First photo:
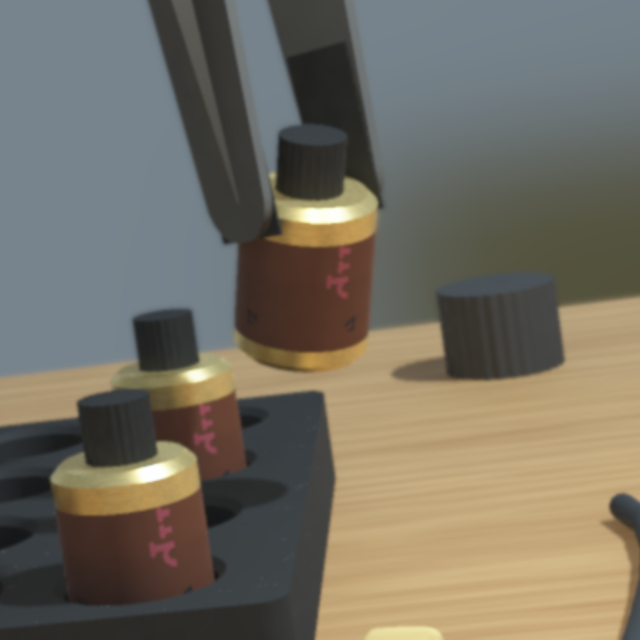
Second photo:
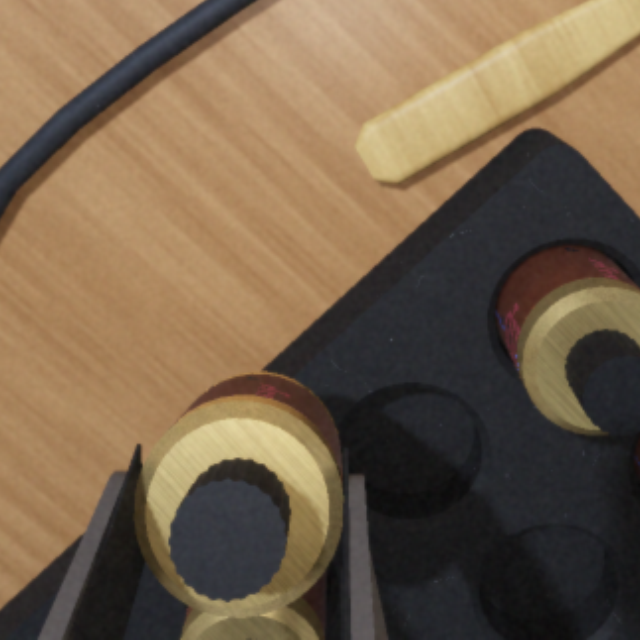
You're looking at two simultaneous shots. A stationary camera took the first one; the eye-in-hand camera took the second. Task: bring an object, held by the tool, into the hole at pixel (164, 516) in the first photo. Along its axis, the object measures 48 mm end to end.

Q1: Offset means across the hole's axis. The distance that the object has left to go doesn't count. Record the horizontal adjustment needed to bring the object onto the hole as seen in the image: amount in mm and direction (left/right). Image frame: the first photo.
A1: 33.7 mm left
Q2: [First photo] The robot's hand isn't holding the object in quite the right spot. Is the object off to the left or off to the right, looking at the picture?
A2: It's off to the right.
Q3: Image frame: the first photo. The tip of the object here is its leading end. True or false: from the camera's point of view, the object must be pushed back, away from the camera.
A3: False
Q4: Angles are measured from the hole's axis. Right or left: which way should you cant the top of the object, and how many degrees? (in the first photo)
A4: Left, 10 degrees
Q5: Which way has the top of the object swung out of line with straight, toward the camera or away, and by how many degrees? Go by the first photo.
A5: Toward the camera, 13°
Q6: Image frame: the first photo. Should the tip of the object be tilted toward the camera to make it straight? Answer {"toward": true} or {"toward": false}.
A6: {"toward": true}
